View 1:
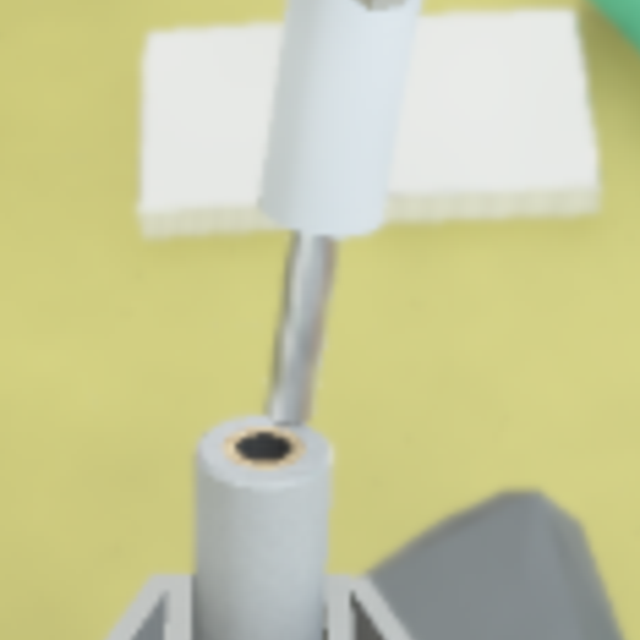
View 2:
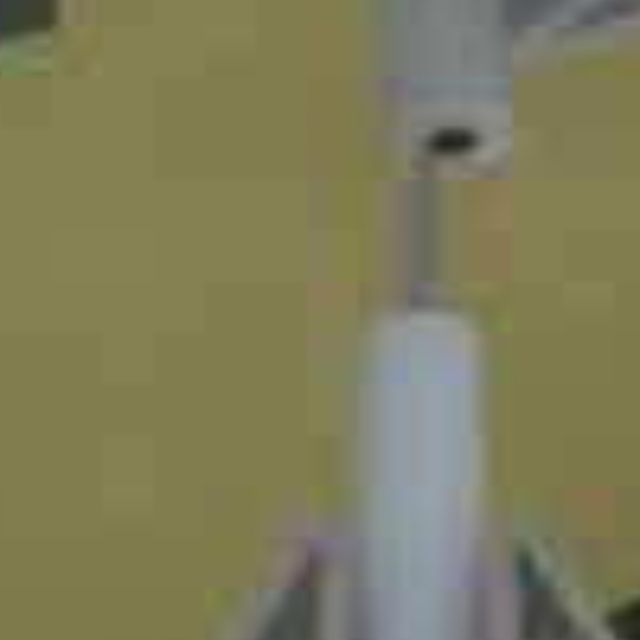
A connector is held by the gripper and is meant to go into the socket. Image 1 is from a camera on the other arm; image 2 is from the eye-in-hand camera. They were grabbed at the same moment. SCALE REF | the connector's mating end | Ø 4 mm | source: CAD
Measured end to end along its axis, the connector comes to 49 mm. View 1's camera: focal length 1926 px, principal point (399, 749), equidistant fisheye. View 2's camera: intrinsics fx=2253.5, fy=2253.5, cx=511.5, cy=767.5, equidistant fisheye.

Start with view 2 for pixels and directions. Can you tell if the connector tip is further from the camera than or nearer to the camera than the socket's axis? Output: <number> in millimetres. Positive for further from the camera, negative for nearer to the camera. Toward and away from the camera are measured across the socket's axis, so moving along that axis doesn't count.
-0.1
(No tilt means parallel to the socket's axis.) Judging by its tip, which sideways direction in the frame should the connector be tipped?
Left
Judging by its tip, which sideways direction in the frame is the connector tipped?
Right
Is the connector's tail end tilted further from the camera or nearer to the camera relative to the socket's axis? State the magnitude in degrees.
4 deg nearer
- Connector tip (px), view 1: (287, 418)
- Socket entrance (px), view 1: (264, 447)
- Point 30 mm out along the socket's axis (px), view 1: (276, 84)
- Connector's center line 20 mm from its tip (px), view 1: (324, 185)
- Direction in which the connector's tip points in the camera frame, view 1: [-0.16, 0.76, 0.63]
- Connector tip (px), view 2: (419, 159)
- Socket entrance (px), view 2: (452, 141)
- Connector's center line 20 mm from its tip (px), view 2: (419, 368)
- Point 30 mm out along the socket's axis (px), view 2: (483, 475)
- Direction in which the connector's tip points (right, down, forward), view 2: [-0.02, -0.92, 0.38]
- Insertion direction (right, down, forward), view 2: [-0.09, -0.95, 0.31]
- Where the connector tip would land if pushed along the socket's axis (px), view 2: (418, 144)
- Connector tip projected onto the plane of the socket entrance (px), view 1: (286, 434)
